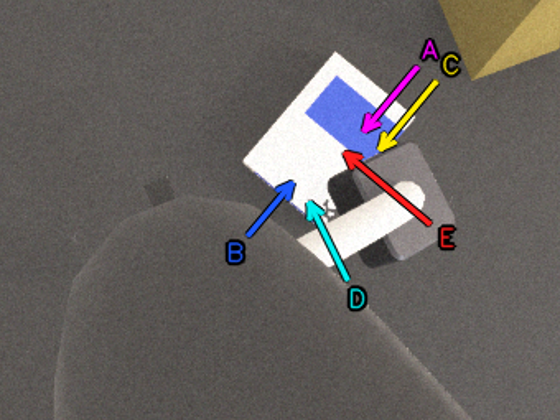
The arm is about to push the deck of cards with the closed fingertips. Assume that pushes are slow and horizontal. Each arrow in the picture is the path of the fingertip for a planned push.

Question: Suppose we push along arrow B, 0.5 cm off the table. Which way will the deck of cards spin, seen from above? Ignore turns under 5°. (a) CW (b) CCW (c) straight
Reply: c
